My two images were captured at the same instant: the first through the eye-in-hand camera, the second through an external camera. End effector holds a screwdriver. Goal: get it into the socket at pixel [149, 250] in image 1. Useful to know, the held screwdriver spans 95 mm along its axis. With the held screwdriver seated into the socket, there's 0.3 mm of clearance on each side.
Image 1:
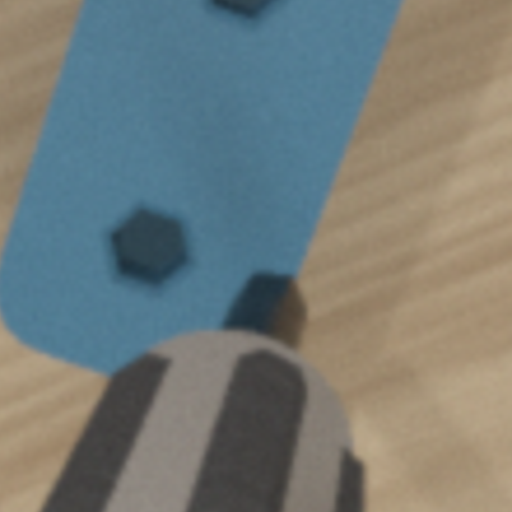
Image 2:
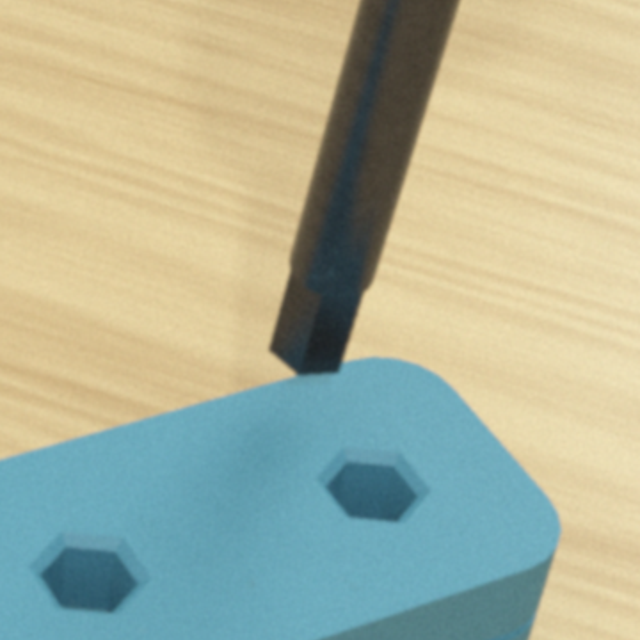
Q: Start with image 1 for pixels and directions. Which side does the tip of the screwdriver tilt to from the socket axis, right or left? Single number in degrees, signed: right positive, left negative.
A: 5
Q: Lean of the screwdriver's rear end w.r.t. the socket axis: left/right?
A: Left
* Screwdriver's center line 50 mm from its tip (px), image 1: (220, 465)
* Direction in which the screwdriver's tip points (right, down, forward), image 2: [-0.17, 0.68, 0.71]
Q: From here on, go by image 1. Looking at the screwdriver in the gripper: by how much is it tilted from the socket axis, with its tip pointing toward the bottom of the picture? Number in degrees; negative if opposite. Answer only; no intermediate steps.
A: 1
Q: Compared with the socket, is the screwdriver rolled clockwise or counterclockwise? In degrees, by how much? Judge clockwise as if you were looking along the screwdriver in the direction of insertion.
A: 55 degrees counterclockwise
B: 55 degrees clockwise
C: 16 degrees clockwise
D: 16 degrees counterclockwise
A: D
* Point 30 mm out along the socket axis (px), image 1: (137, 336)
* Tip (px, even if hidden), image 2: (307, 351)
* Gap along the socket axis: 5 mm
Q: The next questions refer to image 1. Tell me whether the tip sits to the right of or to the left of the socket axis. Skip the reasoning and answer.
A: Right
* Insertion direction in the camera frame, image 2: [-0.12, 0.74, 0.66]
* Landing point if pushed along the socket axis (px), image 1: (269, 292)
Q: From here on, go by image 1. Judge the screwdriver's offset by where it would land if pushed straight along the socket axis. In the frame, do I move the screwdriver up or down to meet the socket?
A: up
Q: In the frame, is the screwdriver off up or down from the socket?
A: down
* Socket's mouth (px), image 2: (373, 484)
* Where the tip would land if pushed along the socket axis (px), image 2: (299, 392)
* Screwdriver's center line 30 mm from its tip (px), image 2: (386, 80)
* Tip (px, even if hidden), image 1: (270, 305)
